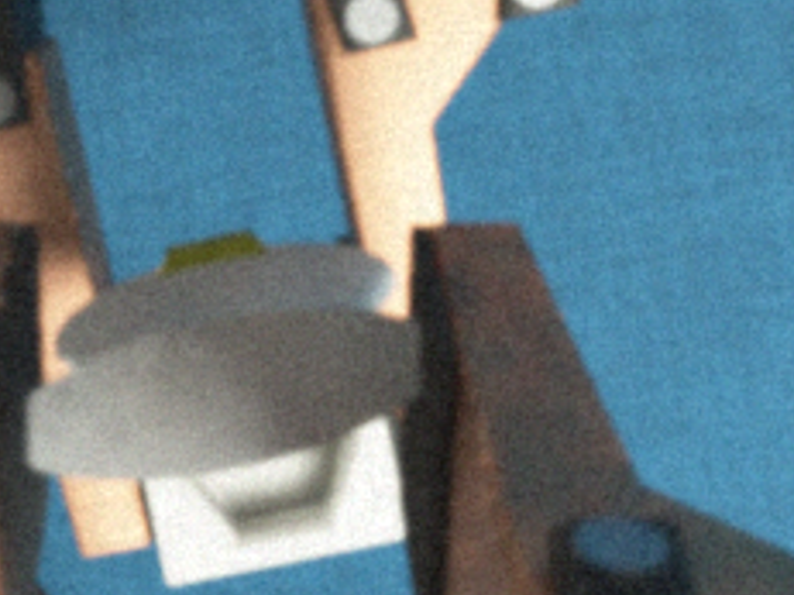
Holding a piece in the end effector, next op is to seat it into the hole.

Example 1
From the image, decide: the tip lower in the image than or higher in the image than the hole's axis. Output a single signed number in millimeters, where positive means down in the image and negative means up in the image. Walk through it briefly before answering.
Tip at (224, 301), hole at (265, 455)
Gap along the axis ≈ 0.2 mm
Pushed straight in, it lands at (224, 301)
Its miss has a component of 154.2 px up in the image
Scale that way ≈ 10.93 px/mm
Offset = 154.2 / 10.93 = 14.1 mm
Answer: -14.1
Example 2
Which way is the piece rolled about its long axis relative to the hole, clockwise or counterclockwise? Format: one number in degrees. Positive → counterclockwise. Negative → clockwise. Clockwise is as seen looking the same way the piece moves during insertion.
0
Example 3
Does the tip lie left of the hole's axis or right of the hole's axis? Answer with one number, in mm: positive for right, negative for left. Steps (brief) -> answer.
Tip at (224, 301), hole at (265, 455)
Gap along the axis ≈ 0.2 mm
Pushed straight in, it lands at (224, 301)
Its miss has a component of 41.5 px left
Scale that way ≈ 11.07 px/mm
Offset = 41.5 / 11.07 = 3.7 mm
Answer: -3.7
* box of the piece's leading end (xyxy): [169, 247, 280, 355]
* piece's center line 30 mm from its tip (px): (224, 367)
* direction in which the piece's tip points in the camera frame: [0.03, -0.07, 1.00]
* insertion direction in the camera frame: [0.03, -0.07, 1.00]
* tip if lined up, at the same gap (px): (265, 456)
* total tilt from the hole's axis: 0 degrees
